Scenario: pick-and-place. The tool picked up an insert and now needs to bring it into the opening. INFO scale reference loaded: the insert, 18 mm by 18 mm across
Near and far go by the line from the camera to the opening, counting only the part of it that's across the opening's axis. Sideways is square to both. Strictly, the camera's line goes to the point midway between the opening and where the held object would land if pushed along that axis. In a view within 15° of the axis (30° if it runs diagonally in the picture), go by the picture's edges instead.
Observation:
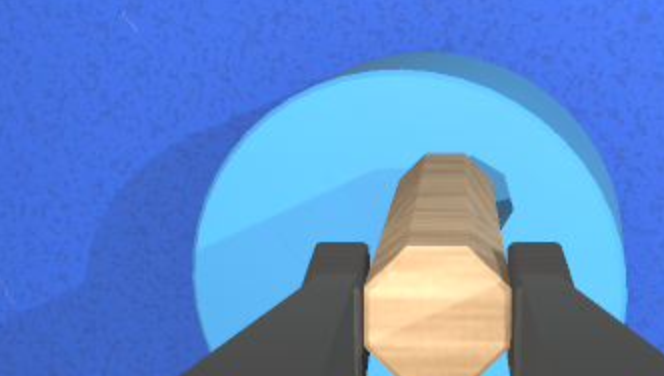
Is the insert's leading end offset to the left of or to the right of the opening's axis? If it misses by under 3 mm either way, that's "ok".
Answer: Left
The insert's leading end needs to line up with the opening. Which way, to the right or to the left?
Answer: Right
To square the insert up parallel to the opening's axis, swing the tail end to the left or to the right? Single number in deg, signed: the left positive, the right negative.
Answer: +5
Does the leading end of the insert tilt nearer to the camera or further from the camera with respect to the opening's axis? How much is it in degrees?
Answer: Further, 6 degrees
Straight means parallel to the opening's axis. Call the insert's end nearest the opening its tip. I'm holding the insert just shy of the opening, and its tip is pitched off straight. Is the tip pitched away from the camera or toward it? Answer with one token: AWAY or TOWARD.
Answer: AWAY
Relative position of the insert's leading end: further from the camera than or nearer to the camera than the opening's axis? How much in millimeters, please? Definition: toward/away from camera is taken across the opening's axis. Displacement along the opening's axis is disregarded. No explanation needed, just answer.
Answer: Nearer, 1.6 mm
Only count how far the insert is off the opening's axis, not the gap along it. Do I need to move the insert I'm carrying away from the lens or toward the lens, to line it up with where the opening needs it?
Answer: I need to move it away from the lens.
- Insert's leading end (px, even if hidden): (445, 197)
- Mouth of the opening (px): (465, 202)
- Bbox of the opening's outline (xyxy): [420, 156, 512, 246]
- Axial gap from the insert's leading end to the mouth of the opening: 9.8 mm
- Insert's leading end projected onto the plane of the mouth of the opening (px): (452, 186)
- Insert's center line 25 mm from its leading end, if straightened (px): (425, 232)
